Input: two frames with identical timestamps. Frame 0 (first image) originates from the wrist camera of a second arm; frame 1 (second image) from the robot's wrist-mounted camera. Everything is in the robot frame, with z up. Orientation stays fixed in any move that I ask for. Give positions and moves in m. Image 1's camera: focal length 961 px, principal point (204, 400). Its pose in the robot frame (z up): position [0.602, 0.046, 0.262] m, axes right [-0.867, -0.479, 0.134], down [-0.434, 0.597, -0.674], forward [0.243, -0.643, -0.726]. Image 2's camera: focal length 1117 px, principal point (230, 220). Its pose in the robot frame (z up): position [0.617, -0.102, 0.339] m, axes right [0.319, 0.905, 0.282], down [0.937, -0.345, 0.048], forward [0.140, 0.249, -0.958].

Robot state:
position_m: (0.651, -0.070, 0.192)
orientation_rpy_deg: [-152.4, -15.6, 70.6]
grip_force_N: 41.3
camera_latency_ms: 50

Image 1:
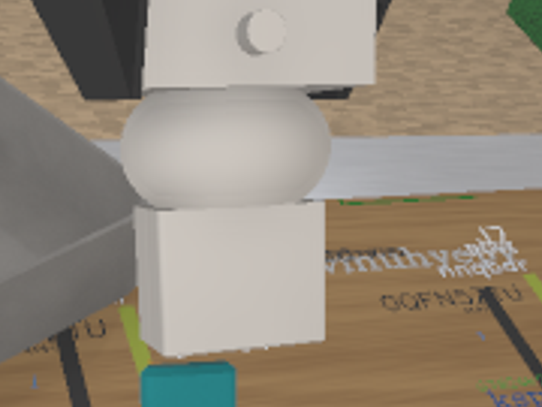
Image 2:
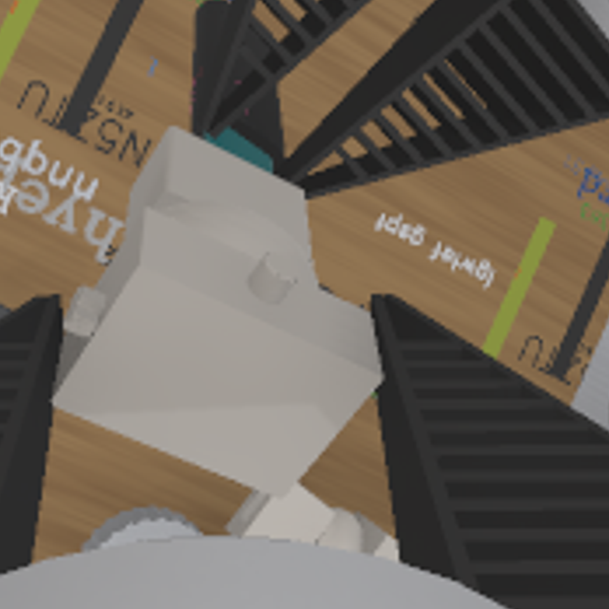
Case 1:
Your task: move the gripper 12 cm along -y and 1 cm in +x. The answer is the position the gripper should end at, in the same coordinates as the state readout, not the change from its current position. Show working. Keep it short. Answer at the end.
Now at (0.651, -0.070, 0.192)
Move by (0.010, -0.120, 0.000)
x: 0.651 + 0.010 = 0.661
y: -0.070 - 0.120 = -0.190
z: 0.192 + 0.000 = 0.192
So: (0.661, -0.190, 0.192)
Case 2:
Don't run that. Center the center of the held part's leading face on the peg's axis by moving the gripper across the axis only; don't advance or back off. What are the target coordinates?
(0.657, -0.067, 0.191)
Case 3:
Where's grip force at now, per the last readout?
41.3 N
